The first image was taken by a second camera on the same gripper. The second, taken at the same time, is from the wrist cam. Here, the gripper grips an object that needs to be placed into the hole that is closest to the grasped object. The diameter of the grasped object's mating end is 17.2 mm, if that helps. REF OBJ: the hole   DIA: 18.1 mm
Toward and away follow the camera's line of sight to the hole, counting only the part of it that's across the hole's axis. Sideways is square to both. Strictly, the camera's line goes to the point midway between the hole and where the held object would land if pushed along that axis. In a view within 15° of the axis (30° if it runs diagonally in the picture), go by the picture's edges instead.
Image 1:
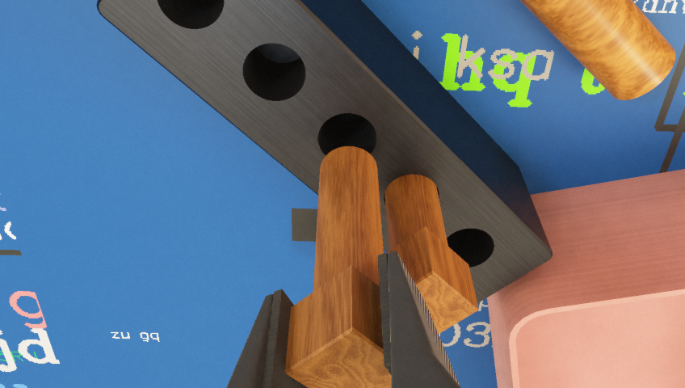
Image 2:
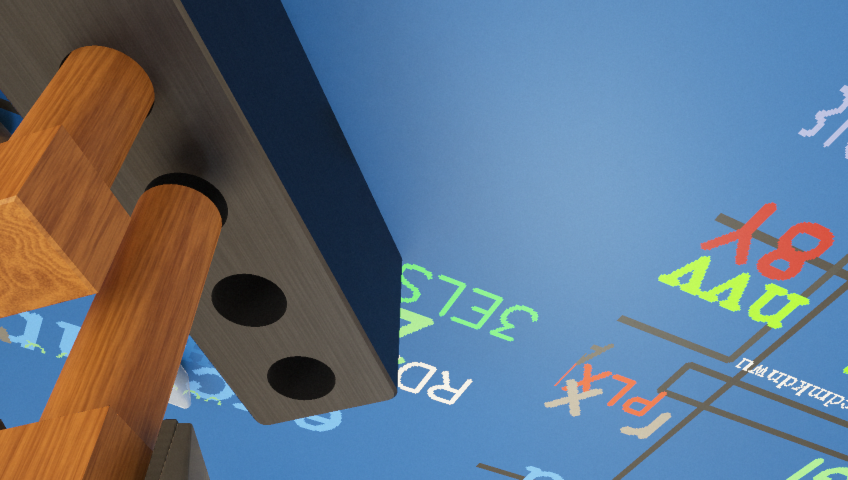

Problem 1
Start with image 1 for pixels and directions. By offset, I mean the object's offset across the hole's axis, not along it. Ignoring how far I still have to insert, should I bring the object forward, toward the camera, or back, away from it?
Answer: I should bring it forward.
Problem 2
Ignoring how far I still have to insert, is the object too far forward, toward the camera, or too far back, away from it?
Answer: It's too far back.
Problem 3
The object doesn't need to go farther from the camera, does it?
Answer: No, it doesn't.
